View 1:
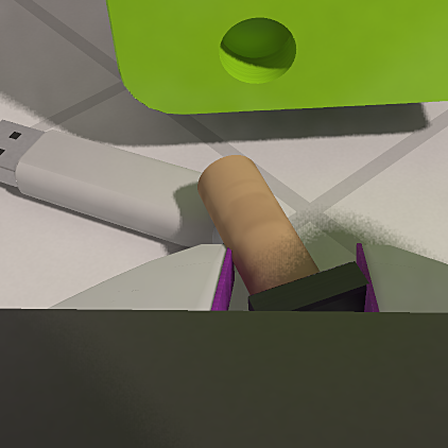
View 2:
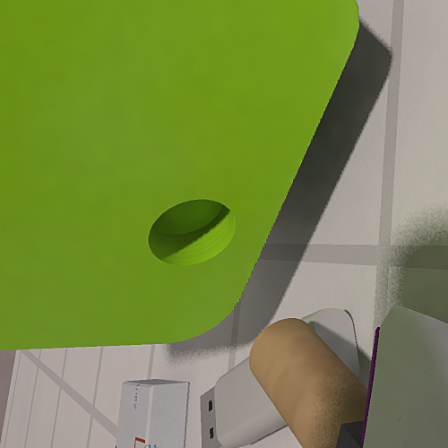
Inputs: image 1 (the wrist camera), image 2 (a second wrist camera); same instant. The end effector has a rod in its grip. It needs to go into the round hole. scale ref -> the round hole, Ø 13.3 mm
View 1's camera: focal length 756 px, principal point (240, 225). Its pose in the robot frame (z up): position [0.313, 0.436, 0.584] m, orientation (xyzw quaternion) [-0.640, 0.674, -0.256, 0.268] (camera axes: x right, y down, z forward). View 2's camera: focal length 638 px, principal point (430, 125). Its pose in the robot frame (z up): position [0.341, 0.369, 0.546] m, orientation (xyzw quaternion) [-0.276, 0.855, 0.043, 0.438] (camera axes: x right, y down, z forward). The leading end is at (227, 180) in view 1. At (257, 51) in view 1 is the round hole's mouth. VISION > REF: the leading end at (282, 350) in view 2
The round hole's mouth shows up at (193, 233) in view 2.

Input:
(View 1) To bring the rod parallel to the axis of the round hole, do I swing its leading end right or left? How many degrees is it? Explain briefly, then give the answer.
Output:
Leading end at (227, 180)
20 mm back along its center line: (274, 264)
If it were straight, that would be at (231, 273)
The difference has a component of 43.6 px right
At about 6.78 px/mm, that's 43.6 / 6.78 = 6.4 mm
Its rear end leans asin(6.4 / 20) = 19° that way, so its leading end points left
Answer: 19° right
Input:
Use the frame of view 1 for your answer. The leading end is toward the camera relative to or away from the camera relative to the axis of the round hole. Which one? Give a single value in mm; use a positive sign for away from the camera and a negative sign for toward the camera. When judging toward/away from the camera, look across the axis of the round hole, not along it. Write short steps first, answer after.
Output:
View 1: leading end at (227, 180), round hole at (257, 51)
View 2: leading end at (282, 350), round hole at (193, 233)
Let g be the gap along the axis, d the offset away from view 1's camera, and s the offset to the right in view 1
s ≈ -6.5 mm
In view 1 it looks 20.1 mm out along the axis: 0.56 g + 0.83 d + 0.04 s = 20.1
In view 2 it looks 7.1 mm across the axis (right is positive): 0.88 d + 0.48 s = 7.1
Solving: g = 19.1 mm, d = 11.6 mm
Answer: 11.6
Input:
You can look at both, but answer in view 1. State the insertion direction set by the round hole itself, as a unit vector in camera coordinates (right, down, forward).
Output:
[-0.04, -0.72, 0.69]
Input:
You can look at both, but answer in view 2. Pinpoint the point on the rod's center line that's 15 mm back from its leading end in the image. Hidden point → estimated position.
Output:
(326, 405)
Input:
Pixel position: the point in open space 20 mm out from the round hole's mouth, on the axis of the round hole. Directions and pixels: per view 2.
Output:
(222, 325)
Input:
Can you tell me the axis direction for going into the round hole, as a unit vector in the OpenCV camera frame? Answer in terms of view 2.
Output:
[-0.46, -0.51, 0.72]
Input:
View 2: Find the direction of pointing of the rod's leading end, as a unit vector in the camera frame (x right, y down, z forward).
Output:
[-0.57, -0.21, 0.79]
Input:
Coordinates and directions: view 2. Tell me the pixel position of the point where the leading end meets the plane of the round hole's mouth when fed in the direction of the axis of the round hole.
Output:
(249, 266)
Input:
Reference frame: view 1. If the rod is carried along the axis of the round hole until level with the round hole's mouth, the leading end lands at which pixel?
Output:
(224, 108)
